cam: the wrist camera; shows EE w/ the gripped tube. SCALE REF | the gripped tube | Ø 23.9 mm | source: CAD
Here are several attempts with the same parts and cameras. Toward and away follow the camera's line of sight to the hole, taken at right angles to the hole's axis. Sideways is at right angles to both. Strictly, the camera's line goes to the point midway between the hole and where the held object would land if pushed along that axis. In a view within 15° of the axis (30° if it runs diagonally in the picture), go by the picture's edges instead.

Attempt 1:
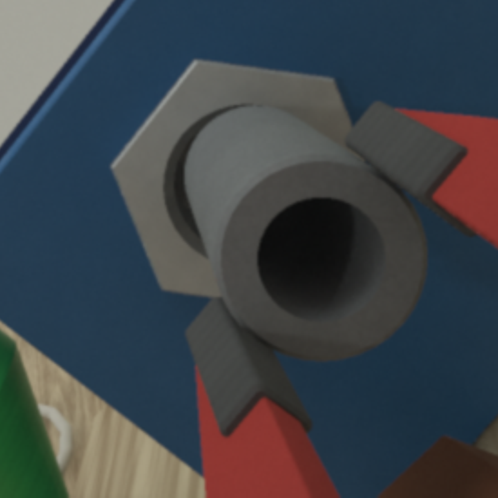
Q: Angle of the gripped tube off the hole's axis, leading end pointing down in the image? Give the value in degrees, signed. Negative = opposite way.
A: 2

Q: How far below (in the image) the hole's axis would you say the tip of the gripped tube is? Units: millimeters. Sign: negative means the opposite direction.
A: -2

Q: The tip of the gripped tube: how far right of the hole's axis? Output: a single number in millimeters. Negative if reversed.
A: 1

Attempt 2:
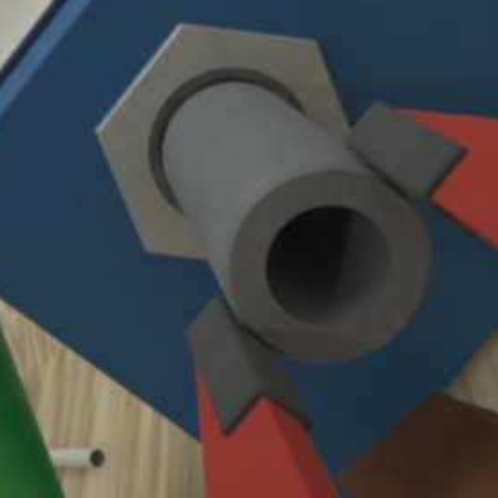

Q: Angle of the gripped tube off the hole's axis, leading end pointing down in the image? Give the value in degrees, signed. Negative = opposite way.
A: 0

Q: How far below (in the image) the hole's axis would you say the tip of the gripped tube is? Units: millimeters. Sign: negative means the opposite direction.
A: 0

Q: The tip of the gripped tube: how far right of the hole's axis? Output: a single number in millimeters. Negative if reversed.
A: 0

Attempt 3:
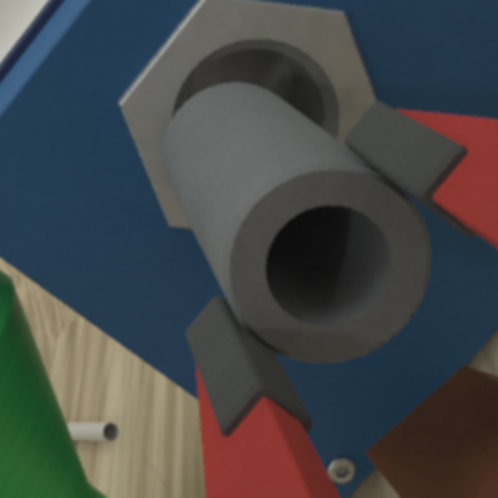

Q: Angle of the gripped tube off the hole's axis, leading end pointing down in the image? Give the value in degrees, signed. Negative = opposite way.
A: 1

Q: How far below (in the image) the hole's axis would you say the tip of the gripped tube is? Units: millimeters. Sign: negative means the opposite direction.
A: 5

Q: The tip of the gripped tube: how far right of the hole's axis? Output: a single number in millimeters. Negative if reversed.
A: -4

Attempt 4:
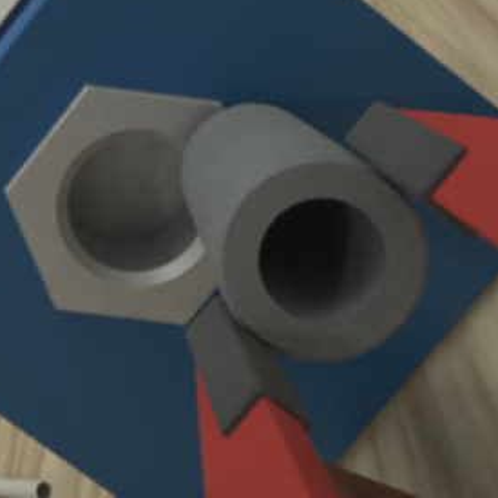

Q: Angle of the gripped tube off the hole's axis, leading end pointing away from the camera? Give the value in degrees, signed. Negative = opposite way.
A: 6

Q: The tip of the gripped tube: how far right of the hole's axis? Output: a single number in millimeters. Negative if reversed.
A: 20

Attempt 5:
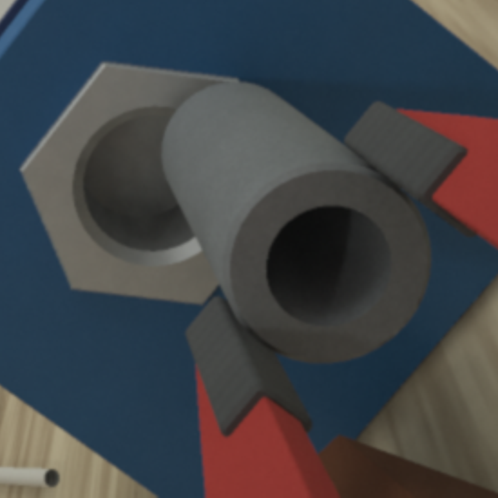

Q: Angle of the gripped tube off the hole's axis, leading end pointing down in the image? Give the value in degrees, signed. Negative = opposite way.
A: 0

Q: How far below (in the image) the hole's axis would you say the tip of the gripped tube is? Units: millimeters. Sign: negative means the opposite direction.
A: -7

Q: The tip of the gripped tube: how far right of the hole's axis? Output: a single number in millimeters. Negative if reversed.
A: 13

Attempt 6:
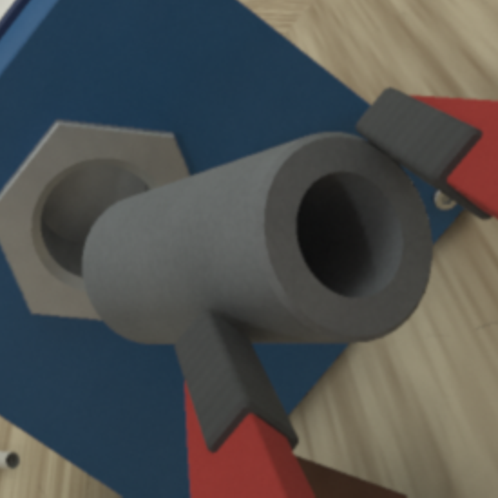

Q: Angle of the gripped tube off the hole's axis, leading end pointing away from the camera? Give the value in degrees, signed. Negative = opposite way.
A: 19

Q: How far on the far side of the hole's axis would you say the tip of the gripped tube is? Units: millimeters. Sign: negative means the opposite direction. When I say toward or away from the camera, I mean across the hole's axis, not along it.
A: -4

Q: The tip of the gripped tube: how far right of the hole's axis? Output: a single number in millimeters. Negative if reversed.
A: 5

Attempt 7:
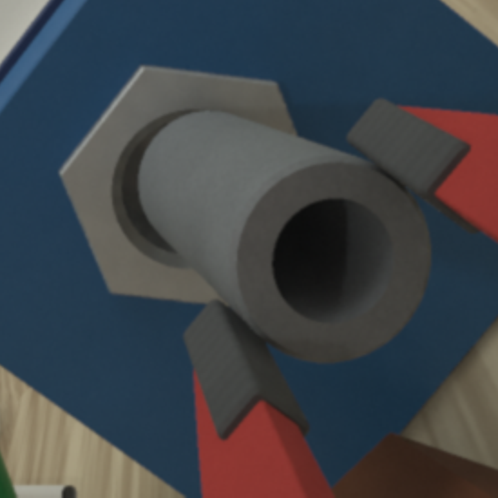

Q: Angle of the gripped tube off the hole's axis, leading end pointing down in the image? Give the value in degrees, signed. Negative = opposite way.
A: 4

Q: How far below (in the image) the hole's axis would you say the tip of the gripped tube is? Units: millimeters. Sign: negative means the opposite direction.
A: -2

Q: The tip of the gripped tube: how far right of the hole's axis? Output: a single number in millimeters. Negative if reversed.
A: 2
